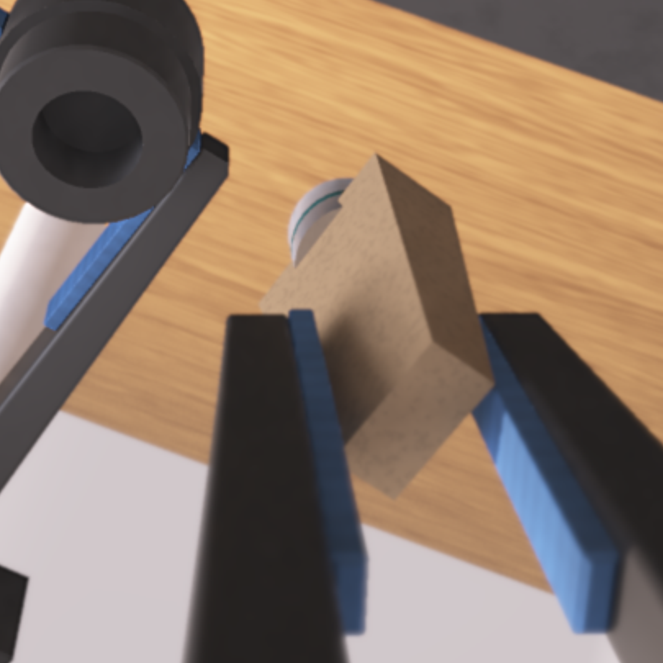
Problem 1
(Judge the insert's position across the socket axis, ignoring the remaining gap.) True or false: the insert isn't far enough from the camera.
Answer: False
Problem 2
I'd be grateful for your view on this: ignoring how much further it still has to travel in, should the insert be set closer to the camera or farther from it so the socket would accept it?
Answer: closer
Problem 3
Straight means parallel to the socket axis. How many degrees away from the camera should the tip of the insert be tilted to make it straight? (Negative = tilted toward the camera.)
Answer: -16°
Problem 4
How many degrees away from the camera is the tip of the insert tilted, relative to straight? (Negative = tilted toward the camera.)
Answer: 16°
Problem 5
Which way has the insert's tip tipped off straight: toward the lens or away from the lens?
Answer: Away from the lens, by 16°.
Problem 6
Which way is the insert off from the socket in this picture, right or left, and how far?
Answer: Right, 30.9 mm
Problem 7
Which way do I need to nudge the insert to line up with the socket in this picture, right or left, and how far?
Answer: Left, 30.9 mm
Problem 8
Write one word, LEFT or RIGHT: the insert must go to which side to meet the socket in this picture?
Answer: LEFT
